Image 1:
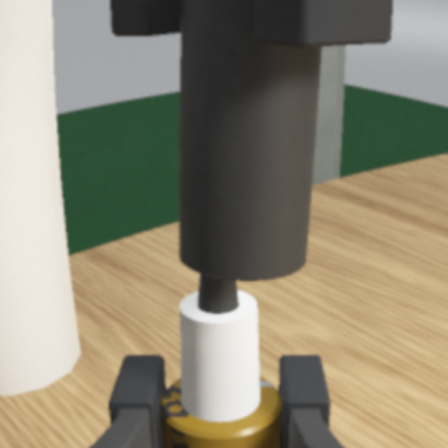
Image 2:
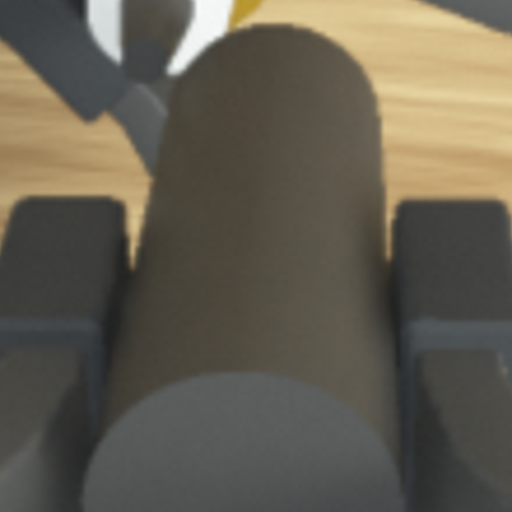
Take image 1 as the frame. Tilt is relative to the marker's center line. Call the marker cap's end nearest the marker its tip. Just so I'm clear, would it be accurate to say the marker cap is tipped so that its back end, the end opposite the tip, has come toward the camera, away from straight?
No

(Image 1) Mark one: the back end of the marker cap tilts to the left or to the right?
right

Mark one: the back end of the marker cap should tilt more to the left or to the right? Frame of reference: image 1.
left

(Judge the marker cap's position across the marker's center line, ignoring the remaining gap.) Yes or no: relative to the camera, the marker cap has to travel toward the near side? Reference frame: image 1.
No

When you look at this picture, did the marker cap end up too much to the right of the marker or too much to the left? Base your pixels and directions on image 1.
right

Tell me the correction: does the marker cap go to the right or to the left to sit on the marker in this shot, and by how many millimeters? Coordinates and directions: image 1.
To the left, 3 millimeters
